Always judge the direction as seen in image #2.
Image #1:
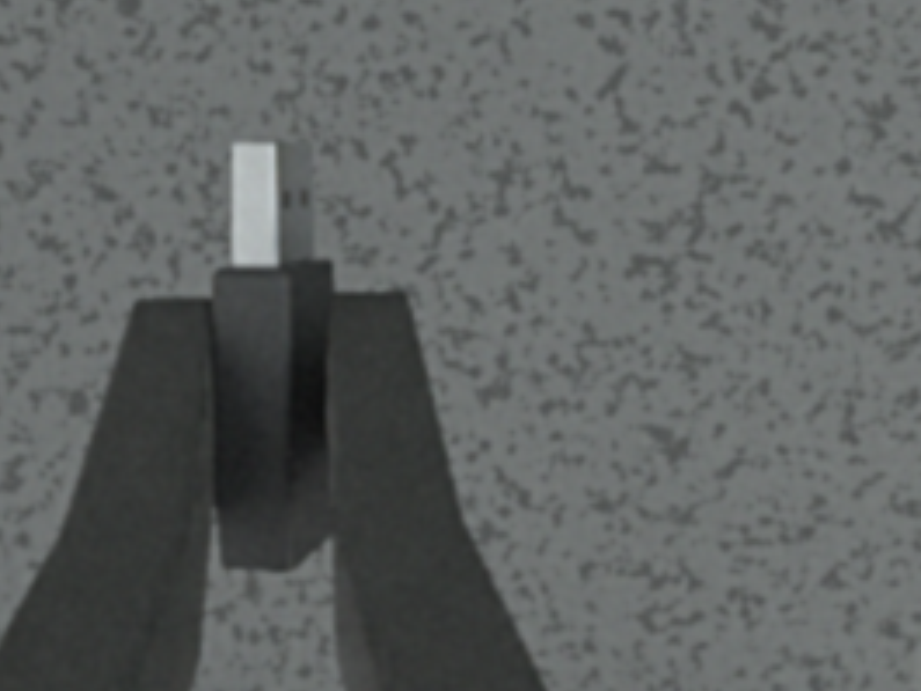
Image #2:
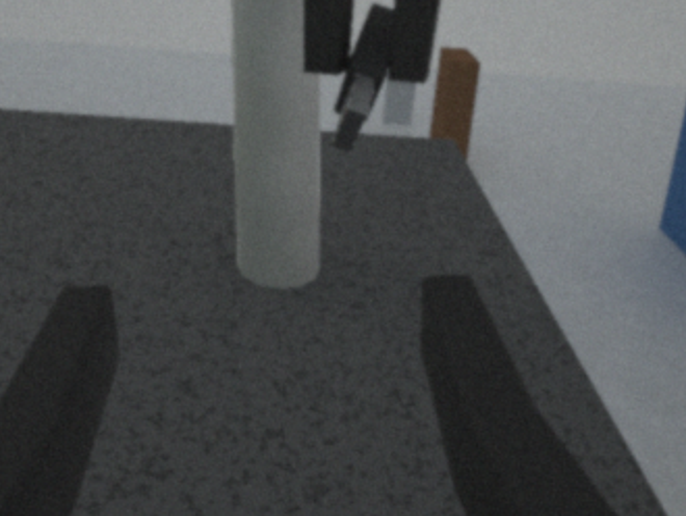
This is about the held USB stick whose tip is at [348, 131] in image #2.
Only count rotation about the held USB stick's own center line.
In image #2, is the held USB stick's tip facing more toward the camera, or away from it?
Toward
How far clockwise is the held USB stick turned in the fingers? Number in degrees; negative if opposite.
18
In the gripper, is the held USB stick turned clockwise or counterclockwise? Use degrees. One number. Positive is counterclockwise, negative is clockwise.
-18
